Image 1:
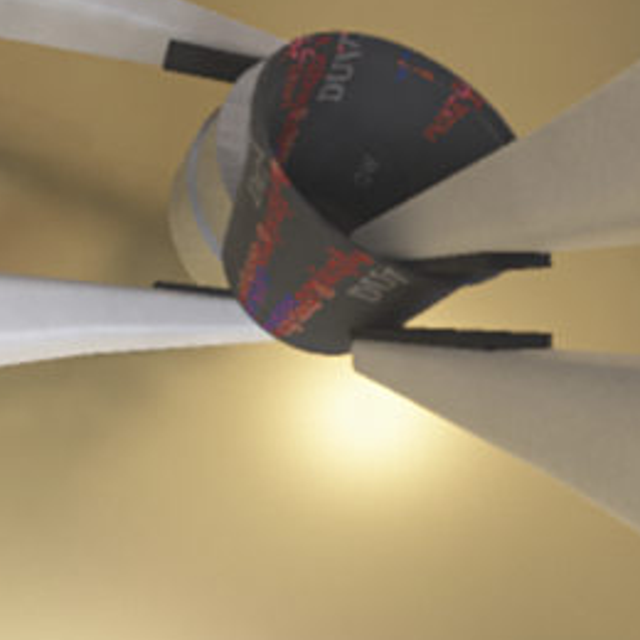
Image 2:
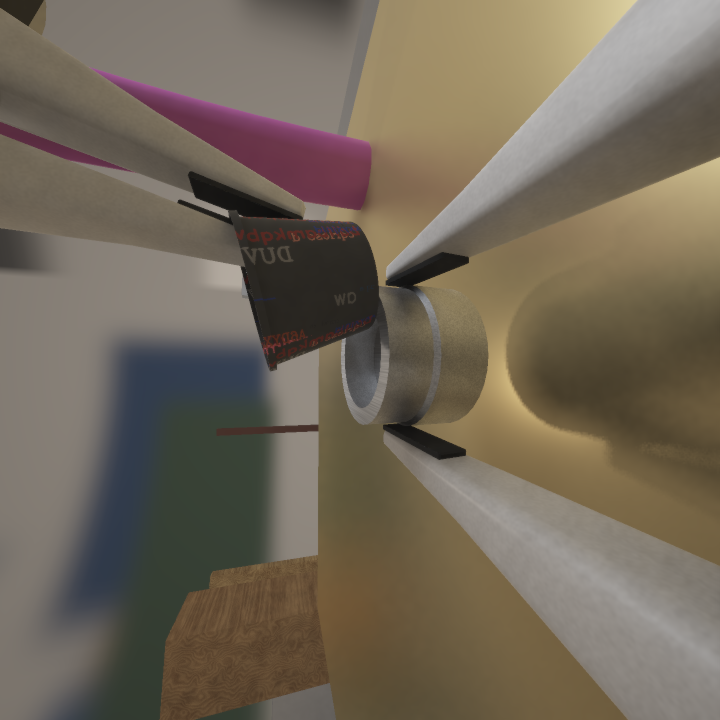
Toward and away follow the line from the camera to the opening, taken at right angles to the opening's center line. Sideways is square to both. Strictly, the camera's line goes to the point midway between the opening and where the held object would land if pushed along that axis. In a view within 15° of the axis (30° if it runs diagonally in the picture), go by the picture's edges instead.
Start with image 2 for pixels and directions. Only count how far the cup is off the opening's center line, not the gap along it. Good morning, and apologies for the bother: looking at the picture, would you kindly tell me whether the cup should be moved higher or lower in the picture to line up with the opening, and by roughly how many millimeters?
Lower, by 27.3 mm

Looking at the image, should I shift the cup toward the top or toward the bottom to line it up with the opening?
Shift it toward the bottom of the image.

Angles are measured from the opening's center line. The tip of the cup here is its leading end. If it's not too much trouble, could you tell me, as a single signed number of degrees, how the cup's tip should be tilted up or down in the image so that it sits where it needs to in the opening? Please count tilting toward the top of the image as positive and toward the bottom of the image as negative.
-15°

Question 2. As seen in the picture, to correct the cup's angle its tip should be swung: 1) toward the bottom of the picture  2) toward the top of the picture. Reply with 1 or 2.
1

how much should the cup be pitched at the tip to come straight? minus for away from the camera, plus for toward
+3°

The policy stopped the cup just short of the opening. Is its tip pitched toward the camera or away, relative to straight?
Its tip is pitched away from the camera.

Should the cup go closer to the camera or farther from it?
Farther

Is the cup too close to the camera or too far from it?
Too close
